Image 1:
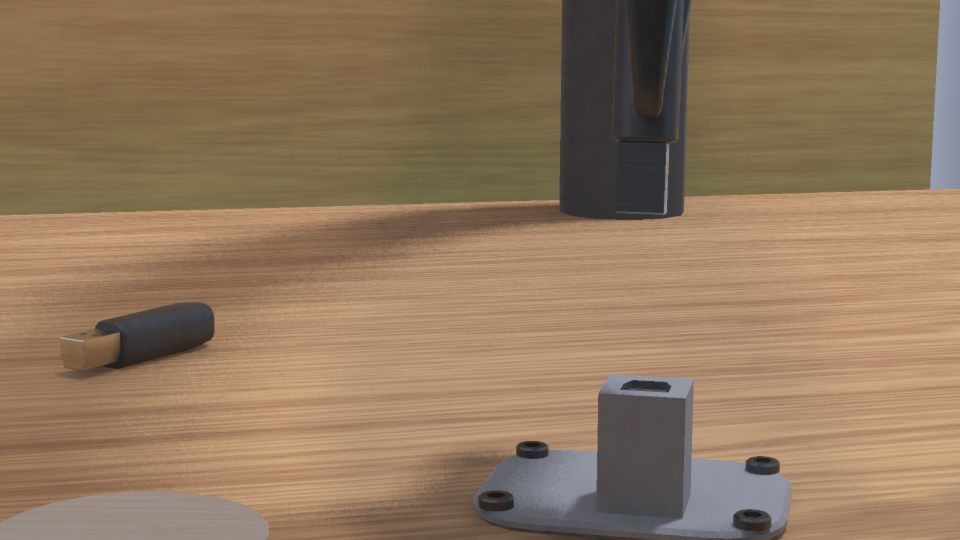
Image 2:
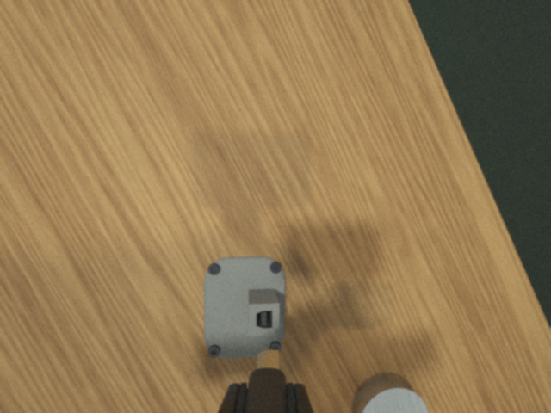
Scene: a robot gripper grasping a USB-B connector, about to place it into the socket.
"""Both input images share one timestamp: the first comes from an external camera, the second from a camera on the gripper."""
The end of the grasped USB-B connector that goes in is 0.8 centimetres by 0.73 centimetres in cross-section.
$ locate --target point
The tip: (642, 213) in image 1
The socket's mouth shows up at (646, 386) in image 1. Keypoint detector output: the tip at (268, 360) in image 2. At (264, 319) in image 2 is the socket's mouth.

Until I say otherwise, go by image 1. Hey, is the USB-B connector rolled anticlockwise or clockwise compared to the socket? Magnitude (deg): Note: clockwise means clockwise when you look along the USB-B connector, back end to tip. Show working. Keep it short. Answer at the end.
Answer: Across its tip, its midline runs from (618, 212) to (666, 214)
Matched to the socket, that would run from (618, 212) to (666, 214)
So it's rolled about 0°
Final answer: 0 degrees

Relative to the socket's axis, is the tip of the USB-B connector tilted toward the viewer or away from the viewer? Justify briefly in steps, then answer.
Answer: Tip at (642, 213)
10 mm back along its center line: (644, 153)
If it were straight, that would be at (643, 153)
The difference has a component of 0.7 px away from the viewer
At about 0.58 px/mm, that's 0.7 / 0.58 = 1.2 mm
Its back end leans asin(1.2 / 10) = 7° that way, so its tip points toward the viewer
Final answer: Toward

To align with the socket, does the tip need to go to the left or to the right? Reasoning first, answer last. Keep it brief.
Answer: Tip at (642, 213), socket at (646, 386)
Gap along the axis ≈ 29.5 mm
Pushed straight in, it lands at (638, 384)
Its miss has a component of 8.4 px to the left
Scale that way ≈ 5.89 px/mm
Offset = 8.4 / 5.89 = 1.4 mm
Final answer: Right
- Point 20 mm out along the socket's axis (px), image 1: (649, 270)
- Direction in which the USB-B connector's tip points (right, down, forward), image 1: [-0.03, 1.00, 0.06]
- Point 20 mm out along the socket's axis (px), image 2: (268, 342)
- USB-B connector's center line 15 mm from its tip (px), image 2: (267, 390)
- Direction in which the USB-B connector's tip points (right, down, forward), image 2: [0.00, -0.03, 1.00]
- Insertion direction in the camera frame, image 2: [-0.12, -0.03, 0.99]
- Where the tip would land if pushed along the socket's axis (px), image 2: (262, 322)

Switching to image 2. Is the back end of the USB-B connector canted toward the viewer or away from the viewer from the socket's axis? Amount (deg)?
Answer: 1 degree toward
